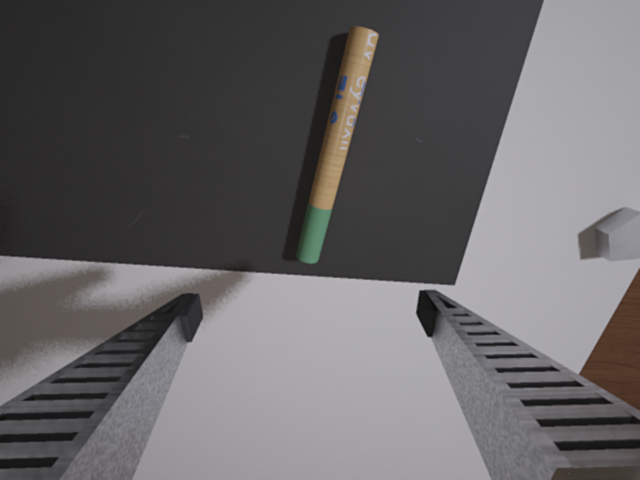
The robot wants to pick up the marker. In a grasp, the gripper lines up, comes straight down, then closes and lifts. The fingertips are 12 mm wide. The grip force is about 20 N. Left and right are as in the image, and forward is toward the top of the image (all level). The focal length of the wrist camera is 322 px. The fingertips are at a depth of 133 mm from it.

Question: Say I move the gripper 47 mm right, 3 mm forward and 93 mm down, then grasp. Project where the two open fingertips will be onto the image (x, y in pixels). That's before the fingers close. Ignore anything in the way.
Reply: [312, 217] and [443, 216]

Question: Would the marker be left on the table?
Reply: Yes.

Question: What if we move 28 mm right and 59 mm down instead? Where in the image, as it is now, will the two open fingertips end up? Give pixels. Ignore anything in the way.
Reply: [282, 243] and [434, 242]

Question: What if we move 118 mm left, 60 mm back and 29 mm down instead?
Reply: [19, 367] and [180, 363]

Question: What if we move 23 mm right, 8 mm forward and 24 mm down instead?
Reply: [263, 259] and [450, 257]

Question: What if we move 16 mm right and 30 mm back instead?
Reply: [247, 358] and [443, 354]
